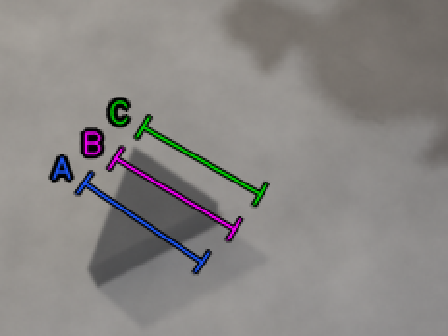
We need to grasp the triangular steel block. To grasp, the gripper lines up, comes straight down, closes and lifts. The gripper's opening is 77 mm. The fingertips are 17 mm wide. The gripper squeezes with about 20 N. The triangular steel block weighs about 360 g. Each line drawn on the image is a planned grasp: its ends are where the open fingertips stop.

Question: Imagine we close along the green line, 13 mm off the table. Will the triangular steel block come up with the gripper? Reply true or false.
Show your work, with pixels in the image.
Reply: Open fingertips: (142, 127) and (260, 194)
Way in: clear.
Between the pads: nothing. They close 10 mm to the side of it.
Answer: false
